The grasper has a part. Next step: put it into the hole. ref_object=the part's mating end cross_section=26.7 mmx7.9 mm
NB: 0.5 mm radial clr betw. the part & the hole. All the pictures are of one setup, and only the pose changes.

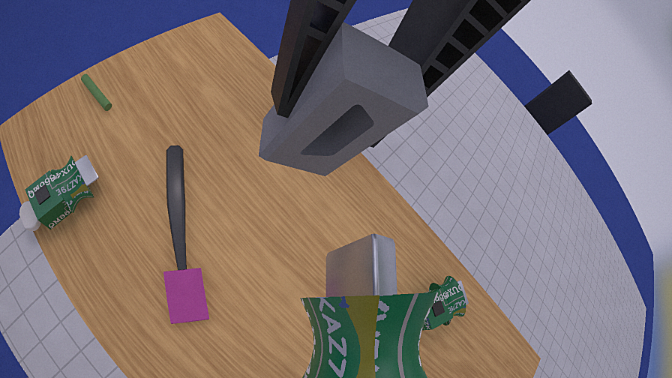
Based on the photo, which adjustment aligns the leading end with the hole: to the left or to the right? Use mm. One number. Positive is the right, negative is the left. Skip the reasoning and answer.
-5.0
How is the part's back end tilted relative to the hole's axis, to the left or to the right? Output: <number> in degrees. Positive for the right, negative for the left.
-0.1
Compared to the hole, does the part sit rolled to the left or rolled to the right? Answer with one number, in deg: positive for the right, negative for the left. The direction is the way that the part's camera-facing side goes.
-10.8
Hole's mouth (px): (338, 136)
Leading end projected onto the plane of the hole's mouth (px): (357, 143)

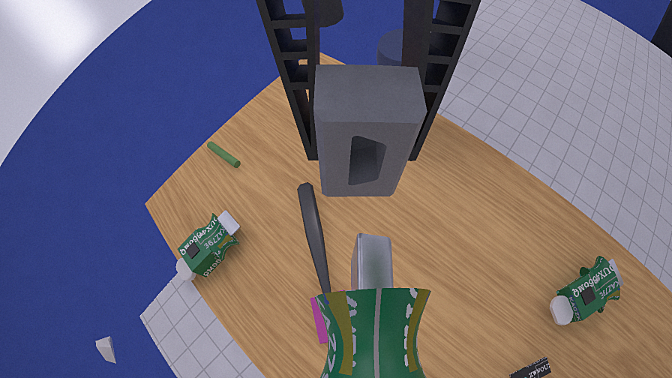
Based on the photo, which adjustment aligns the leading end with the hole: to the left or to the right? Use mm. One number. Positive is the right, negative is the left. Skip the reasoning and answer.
0.0
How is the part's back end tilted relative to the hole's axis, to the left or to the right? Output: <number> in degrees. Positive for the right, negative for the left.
0.0
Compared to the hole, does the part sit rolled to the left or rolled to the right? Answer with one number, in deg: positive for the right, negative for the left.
0.0
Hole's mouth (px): (366, 164)
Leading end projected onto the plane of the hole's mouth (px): (366, 164)

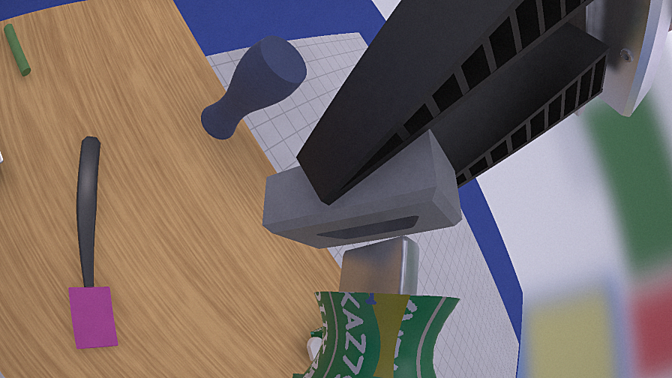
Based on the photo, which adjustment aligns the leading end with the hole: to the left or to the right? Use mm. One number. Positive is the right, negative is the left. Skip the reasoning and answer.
-2.8
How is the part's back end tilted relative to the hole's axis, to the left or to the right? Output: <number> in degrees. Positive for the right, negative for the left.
-7.2
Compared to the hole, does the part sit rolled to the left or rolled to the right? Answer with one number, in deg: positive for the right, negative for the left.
-30.4
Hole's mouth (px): (370, 230)
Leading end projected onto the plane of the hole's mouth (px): (381, 228)

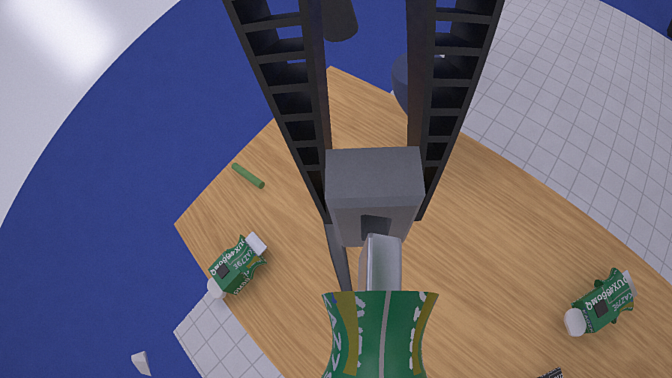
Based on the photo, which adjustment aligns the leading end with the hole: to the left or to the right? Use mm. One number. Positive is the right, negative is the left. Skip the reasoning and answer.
-0.7
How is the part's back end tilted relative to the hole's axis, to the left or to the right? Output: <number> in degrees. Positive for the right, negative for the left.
-3.1
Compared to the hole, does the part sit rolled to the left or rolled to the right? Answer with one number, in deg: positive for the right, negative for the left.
5.1
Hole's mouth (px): (375, 229)
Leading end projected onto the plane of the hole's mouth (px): (376, 208)

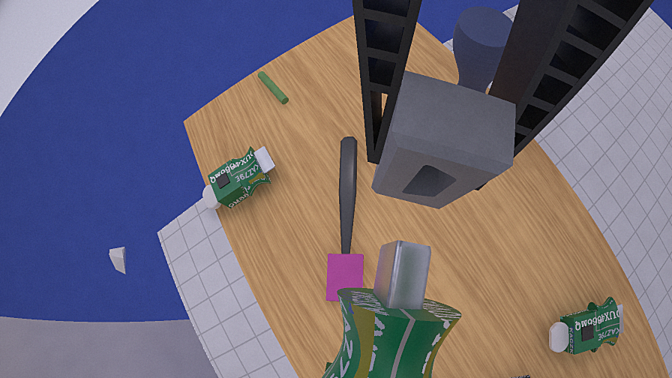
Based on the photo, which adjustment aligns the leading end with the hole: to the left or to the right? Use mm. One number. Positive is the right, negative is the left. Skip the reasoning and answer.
2.4
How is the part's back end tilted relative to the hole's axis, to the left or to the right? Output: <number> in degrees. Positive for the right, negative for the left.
4.7
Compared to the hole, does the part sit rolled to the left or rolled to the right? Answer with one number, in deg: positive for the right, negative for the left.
0.0
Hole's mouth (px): (428, 185)
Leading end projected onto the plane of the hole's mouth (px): (419, 176)

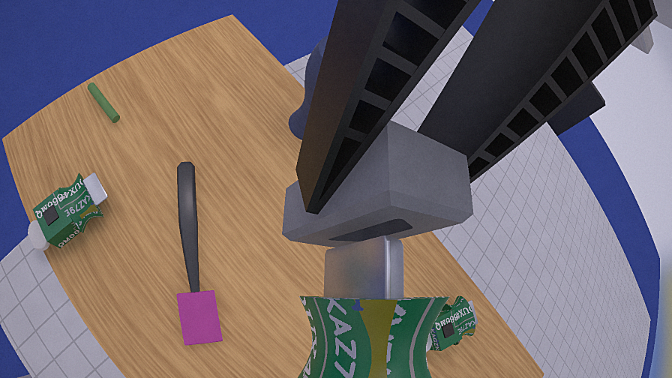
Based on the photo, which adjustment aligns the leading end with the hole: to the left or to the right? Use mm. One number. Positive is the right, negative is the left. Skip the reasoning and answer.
1.6
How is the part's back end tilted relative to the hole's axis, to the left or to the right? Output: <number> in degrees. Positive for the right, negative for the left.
0.6
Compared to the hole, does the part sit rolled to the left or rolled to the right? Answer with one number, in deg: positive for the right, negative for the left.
-3.3
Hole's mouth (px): (371, 233)
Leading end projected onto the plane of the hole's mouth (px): (364, 231)

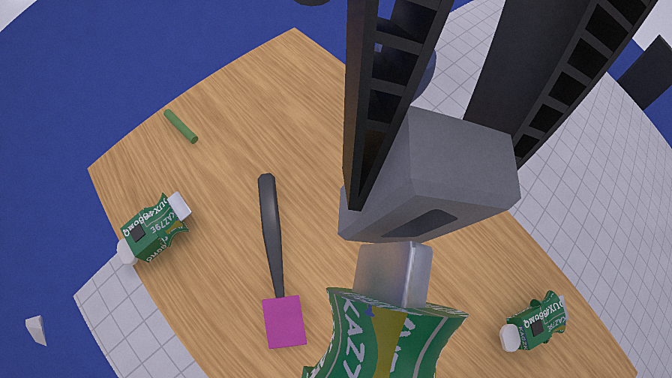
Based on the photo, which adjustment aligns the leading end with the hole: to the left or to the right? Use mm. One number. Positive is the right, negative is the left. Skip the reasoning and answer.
5.1
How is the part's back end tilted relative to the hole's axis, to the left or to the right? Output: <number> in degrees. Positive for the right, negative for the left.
-7.3
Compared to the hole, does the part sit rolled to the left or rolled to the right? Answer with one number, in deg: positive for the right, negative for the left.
4.1
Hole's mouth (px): (419, 227)
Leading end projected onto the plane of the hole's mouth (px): (396, 226)

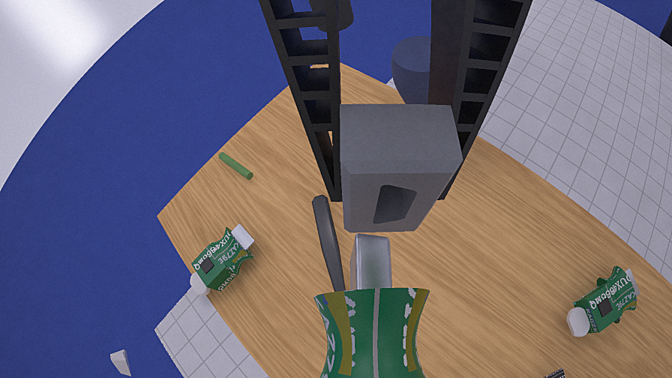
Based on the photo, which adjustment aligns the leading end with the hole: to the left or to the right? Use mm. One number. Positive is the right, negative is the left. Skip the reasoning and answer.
6.8
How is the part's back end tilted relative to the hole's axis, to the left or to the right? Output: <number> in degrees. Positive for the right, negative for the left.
0.4
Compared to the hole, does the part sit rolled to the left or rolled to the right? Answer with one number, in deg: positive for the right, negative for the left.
2.1
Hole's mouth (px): (393, 207)
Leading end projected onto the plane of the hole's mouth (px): (366, 208)
